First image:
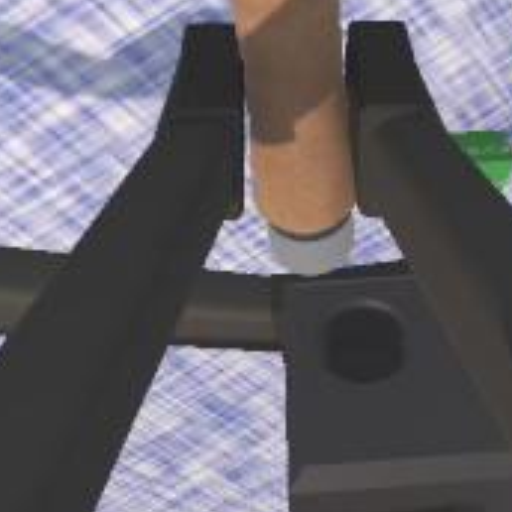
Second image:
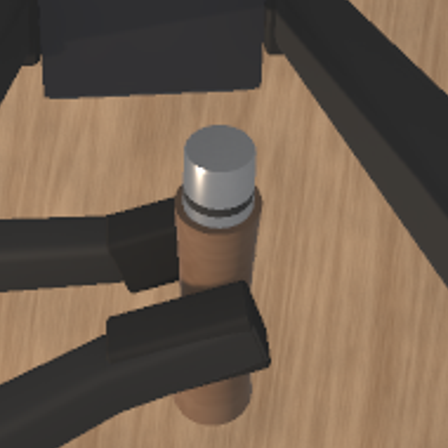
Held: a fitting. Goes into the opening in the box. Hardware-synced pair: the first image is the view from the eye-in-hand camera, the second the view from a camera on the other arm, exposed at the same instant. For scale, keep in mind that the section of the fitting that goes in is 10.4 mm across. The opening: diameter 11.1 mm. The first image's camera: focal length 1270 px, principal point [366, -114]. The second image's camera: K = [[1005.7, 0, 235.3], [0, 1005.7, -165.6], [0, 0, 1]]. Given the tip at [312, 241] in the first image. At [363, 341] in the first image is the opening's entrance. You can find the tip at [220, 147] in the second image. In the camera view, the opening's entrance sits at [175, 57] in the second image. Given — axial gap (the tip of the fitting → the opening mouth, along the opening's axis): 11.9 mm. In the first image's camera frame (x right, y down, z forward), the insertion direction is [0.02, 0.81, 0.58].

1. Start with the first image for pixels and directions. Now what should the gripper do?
Move the fitting 5.7 mm to the right and 6.1 mm nearer to the camera. Then guide it straight in.
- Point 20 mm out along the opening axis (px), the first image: [360, 235]
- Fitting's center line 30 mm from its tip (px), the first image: [292, 61]
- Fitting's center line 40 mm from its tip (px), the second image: [213, 347]
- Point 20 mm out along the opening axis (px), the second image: [174, 165]
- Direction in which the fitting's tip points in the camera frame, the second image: [0.03, -0.92, -0.40]
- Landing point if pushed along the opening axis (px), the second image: [222, 81]
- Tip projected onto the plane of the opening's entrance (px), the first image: [316, 302]
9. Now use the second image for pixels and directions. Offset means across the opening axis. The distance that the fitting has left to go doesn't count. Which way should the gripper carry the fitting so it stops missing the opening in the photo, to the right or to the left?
It should carry it to the left.
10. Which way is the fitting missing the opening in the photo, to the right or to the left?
It's missing it to the right.
